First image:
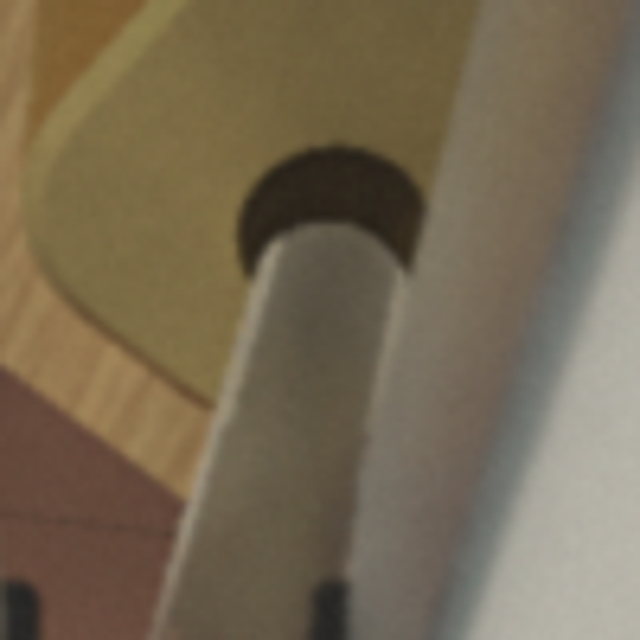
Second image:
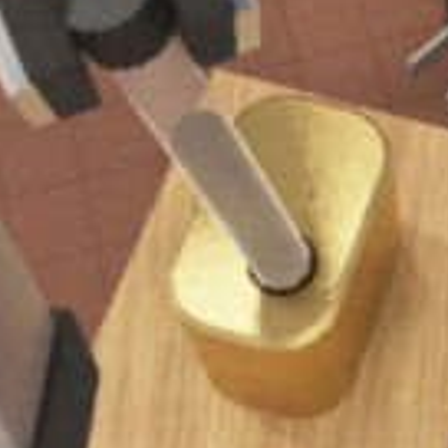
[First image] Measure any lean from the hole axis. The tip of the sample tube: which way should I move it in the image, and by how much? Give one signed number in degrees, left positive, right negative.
8°
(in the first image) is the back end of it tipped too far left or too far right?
left
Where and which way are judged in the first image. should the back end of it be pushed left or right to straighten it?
right
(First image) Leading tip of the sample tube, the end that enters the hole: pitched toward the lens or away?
Away
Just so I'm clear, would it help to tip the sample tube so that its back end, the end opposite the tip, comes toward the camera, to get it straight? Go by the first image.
No
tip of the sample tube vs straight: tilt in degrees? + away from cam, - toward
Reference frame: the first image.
+3°
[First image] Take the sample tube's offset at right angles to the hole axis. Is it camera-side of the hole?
No.
